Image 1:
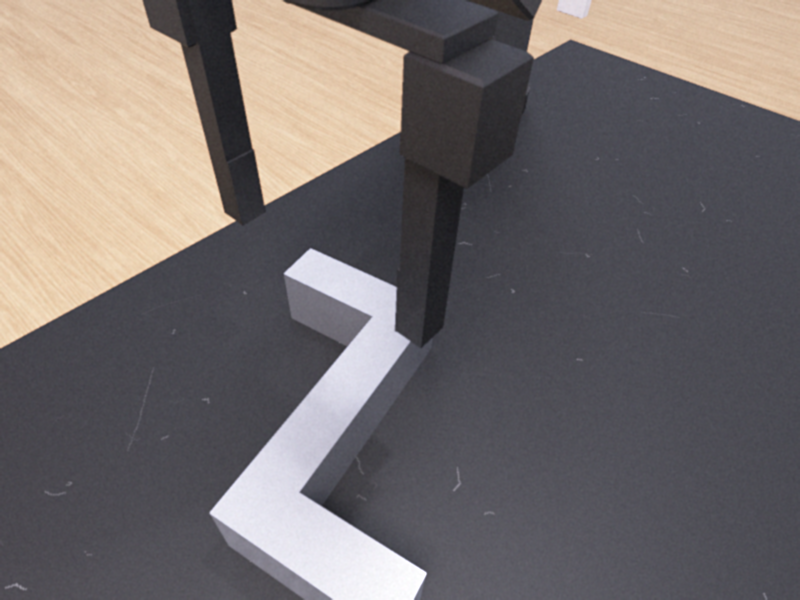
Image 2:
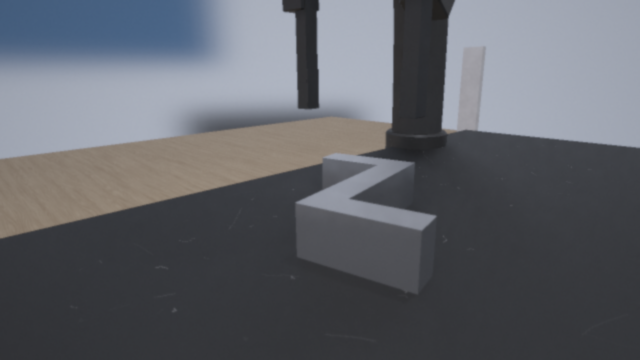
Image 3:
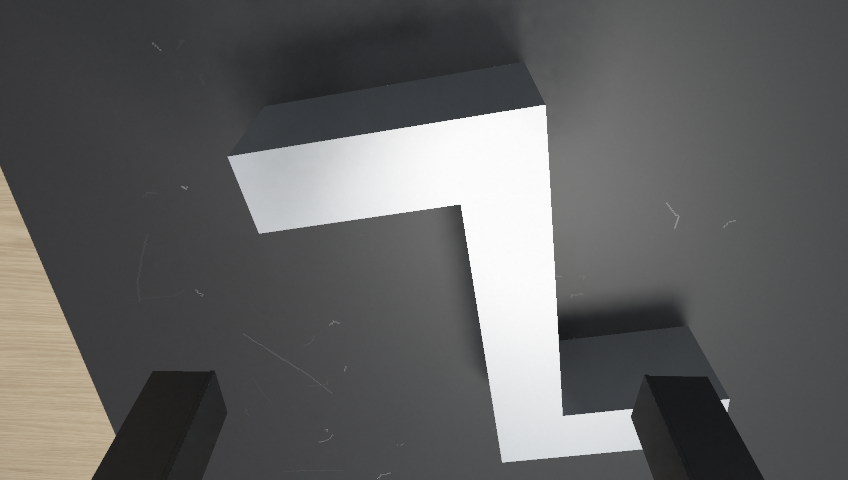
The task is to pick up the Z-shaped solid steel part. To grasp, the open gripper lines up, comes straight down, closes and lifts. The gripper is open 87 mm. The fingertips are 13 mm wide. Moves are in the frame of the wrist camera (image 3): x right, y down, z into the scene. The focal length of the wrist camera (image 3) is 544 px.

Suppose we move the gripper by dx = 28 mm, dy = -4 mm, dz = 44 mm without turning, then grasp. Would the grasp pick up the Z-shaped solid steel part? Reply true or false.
false

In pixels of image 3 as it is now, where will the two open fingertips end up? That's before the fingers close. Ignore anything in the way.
(374, 335) and (675, 338)

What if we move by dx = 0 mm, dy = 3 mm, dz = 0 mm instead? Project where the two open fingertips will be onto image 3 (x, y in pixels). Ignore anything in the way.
(221, 404) and (636, 409)

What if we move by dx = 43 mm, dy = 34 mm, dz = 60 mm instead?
(426, 445) and (698, 448)

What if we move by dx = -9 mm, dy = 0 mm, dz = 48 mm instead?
(250, 347) and (543, 349)
